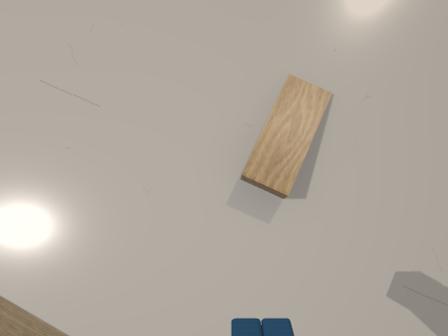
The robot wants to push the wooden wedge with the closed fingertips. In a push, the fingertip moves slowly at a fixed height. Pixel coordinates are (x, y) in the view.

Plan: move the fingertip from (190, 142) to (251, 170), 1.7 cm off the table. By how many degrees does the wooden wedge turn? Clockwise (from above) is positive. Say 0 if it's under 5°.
-17

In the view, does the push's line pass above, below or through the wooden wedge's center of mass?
Below it

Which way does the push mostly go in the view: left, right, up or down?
right
